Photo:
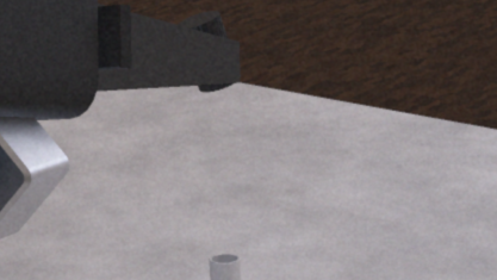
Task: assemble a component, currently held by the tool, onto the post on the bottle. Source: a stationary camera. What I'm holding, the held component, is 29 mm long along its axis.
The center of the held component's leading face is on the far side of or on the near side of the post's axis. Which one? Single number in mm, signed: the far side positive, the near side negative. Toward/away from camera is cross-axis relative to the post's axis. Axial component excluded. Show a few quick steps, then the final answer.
Leading end at (219, 82), post at (224, 258)
Gap along the axis ≈ 74.8 mm
Pushed straight on, it lands at (228, 253)
Its miss has a component of 4.7 px to the far side
Scale that way ≈ 0.76 px/mm
Offset = 4.7 / 0.76 = 6.2 mm
Final answer: 6.2
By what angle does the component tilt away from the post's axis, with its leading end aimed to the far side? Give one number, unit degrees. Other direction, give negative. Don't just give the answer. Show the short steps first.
If it were straight, the component would be seen about 78° from end-on
It's seen about 72° from end-on
Its back end leans 78 - 72 = 6° to the near side, so its leading end points to the far side
Final answer: 6
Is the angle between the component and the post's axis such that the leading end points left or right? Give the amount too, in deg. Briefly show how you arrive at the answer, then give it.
Leading end at (219, 82)
20 mm back along its center line: (204, 39)
If it were straight, that would be at (217, 35)
The difference has a component of 12.7 px left
At about 2.42 px/mm, that's 12.7 / 2.42 = 5.2 mm
Its back end leans asin(5.2 / 20) = 15° that way, so its leading end points right
Final answer: right, 15°
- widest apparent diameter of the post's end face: 31 px
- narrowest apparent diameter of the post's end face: 10 px
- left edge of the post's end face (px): (209, 259)
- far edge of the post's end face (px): (224, 253)
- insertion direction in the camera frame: [0.07, 0.98, 0.21]
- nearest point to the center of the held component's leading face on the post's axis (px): (215, 86)
